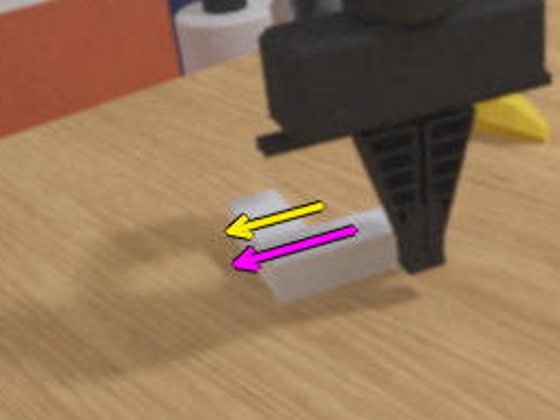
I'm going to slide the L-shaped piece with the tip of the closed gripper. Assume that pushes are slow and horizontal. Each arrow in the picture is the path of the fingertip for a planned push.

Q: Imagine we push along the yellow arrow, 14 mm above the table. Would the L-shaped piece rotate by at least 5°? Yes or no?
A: Yes
